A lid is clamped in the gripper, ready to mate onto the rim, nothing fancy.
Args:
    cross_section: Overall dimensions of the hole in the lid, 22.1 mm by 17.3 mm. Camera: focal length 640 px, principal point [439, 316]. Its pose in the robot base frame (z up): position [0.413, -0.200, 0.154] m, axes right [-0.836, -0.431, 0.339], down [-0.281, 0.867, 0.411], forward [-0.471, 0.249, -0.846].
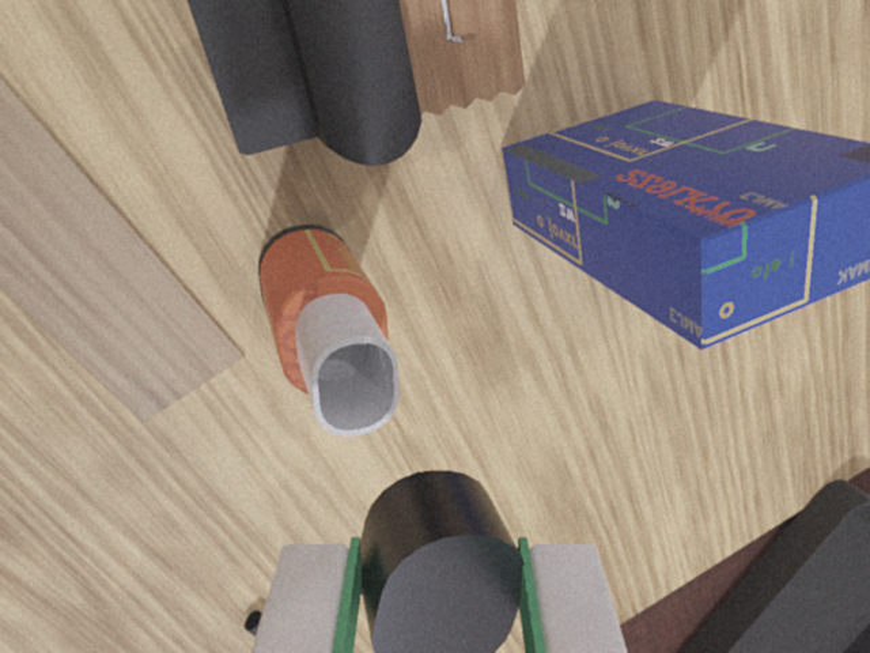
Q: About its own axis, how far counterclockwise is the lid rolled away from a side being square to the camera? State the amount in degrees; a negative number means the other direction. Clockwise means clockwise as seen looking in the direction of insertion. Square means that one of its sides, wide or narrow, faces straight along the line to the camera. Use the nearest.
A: -27

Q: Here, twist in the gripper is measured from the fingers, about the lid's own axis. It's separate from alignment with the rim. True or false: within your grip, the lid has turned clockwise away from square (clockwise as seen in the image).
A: True

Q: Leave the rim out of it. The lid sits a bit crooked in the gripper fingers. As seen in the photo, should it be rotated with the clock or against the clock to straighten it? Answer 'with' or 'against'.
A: against

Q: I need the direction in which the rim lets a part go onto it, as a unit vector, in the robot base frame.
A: [0.00, 0.00, -1.00]

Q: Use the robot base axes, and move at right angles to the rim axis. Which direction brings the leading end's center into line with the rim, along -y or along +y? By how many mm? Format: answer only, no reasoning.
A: 12.2 mm -y

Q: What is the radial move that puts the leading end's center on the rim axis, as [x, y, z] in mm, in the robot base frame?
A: [12.1, -12.2, 0.0]

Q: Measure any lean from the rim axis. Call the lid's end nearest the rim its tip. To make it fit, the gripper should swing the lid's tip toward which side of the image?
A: Left

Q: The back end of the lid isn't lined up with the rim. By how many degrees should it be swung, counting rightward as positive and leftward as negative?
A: +4°

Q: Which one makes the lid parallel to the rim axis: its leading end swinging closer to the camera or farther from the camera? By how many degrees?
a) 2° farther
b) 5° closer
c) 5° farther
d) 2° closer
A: b

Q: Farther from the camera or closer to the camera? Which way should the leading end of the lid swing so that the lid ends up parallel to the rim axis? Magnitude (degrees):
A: 5° closer

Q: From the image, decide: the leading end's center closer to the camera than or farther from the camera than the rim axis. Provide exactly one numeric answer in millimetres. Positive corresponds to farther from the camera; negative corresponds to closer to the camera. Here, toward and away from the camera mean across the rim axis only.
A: +17.2

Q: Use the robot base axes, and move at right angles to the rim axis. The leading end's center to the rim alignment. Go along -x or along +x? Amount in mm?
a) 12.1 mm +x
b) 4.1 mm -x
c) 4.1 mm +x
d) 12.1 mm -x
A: a

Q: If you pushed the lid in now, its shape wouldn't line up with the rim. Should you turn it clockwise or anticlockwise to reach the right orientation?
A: Turn it anticlockwise.

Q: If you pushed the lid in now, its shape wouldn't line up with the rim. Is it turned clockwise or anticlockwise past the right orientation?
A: It's turned clockwise past it.

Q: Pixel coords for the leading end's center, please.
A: [424, 536]

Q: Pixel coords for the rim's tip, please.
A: [356, 388]

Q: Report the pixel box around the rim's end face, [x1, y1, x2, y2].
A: [311, 336, 399, 436]

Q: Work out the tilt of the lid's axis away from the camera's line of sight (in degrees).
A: 43

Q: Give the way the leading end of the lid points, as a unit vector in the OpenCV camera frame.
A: [-0.26, -0.37, 0.90]

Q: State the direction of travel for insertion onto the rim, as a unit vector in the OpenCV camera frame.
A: [-0.34, -0.41, 0.85]

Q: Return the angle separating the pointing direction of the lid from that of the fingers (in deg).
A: 15

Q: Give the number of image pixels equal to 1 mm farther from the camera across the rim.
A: 4.6

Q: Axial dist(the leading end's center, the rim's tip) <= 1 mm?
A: No

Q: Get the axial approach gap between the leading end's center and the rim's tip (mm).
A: 22.7

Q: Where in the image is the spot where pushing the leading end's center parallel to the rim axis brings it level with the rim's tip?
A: [387, 455]

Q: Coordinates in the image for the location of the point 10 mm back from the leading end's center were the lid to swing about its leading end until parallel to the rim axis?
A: [446, 583]
